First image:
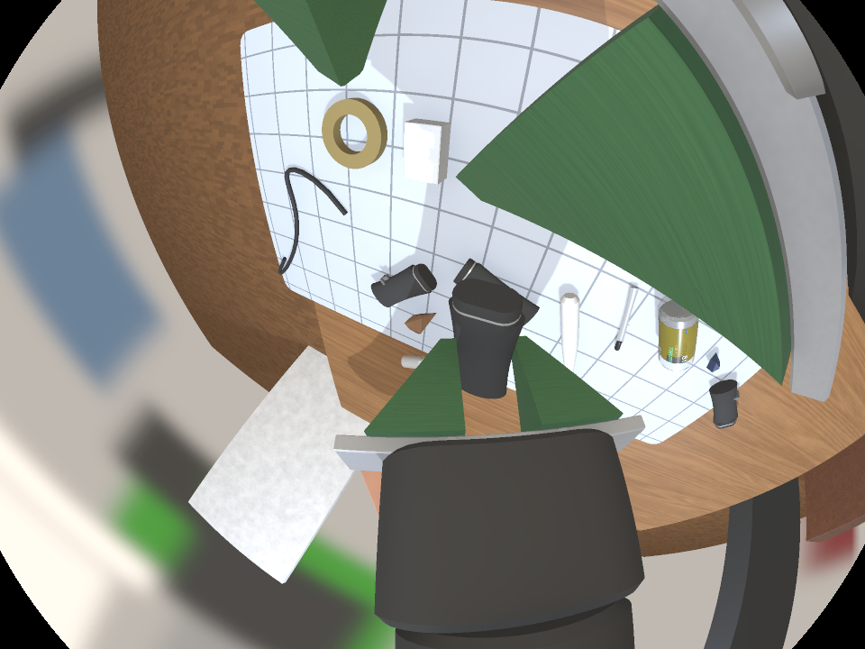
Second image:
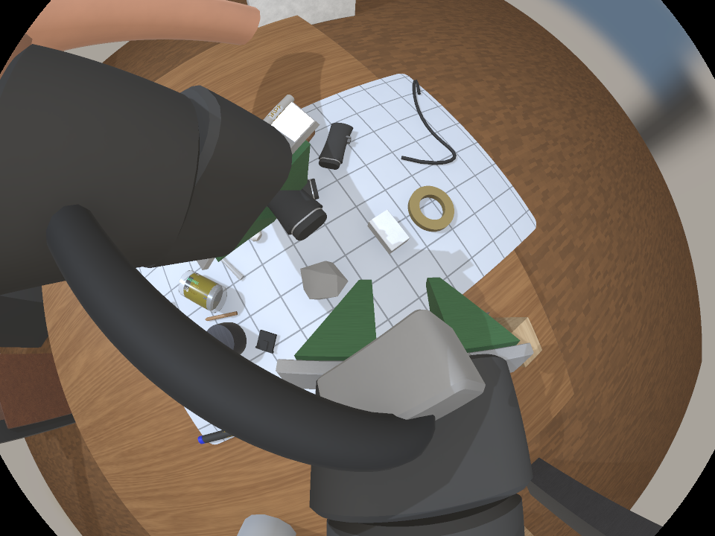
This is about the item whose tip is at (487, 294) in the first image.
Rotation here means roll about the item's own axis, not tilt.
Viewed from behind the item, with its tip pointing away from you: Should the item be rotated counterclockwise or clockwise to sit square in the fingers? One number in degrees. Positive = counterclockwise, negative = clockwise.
-25.2
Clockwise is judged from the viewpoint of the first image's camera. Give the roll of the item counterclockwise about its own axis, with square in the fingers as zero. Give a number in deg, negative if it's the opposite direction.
-25.2
